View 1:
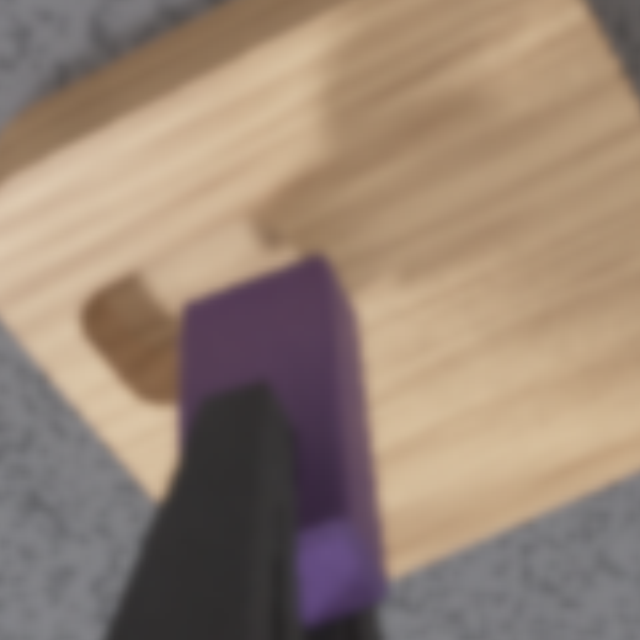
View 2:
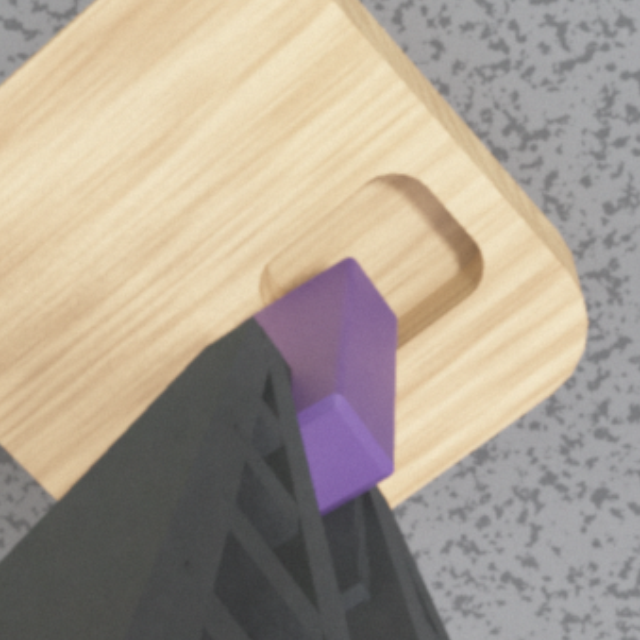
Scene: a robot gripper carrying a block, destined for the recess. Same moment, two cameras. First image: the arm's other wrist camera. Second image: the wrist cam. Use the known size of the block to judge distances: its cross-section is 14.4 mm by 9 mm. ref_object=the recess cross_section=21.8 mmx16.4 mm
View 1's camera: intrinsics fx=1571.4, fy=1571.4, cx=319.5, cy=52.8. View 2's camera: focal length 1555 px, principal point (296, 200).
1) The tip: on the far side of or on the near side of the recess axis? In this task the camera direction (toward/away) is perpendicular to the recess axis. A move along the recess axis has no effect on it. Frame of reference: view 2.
far side
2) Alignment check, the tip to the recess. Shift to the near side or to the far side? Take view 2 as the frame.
near side
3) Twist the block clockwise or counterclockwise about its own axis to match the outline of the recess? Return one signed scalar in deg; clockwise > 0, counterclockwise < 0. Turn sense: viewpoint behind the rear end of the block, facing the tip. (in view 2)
-7
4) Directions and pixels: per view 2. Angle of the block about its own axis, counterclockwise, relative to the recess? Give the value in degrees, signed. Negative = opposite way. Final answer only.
-7
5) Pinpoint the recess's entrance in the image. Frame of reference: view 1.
(206, 318)
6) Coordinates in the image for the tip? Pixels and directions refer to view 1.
(270, 306)
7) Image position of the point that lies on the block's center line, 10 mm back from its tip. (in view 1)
(273, 379)
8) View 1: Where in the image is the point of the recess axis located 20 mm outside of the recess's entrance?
(205, 471)
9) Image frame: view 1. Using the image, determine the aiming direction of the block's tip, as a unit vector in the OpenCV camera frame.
[-0.05, -0.49, 0.87]
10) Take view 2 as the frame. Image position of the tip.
(319, 319)
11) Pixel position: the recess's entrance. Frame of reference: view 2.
(370, 277)
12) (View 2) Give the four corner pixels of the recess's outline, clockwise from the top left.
(240, 282), (400, 155), (502, 271), (342, 392)
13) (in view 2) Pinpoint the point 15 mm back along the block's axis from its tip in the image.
(310, 382)
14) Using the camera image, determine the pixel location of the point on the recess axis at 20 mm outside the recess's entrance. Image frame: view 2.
(363, 358)
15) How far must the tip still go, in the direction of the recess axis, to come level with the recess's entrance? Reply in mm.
2 mm
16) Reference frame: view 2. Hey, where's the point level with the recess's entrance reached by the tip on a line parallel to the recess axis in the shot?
(320, 311)
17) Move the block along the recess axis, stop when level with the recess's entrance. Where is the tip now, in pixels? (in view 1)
(269, 291)
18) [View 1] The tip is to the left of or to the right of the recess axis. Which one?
right
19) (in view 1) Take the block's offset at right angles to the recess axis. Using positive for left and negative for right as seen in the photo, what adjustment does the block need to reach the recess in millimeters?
+6 mm
